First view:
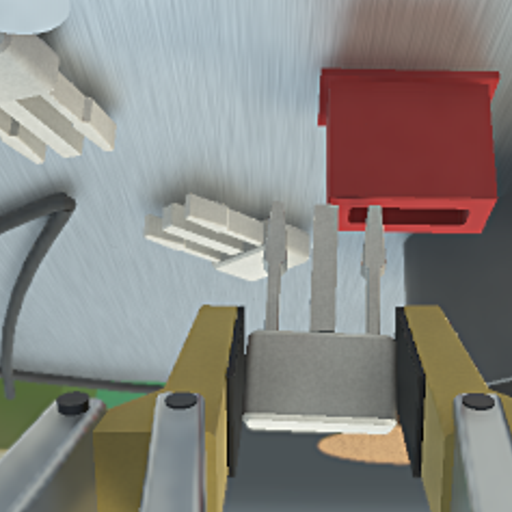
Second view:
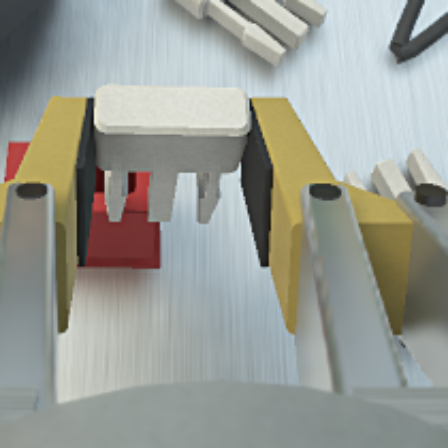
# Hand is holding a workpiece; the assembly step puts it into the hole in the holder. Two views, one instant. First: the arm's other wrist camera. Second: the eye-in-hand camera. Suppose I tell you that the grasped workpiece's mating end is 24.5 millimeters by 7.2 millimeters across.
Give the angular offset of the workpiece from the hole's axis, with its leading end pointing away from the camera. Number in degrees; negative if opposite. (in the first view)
0.2

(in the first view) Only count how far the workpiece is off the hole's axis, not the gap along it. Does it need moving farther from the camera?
Yes.

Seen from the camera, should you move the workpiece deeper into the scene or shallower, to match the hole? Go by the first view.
Deeper
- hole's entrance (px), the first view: (408, 216)
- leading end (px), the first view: (325, 210)
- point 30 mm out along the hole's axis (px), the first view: (412, 350)
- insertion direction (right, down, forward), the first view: [0.02, -0.92, 0.38]
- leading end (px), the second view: (159, 207)
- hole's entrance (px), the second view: (80, 176)
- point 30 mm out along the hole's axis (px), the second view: (74, 110)
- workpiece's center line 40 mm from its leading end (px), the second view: (171, 119)
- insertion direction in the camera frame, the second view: [-0.02, 0.57, 0.82]
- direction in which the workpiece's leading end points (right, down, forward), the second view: [-0.05, 0.56, 0.82]
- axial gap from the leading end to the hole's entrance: 3.2 mm
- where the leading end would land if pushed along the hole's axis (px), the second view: (158, 213)
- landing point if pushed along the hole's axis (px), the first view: (326, 196)
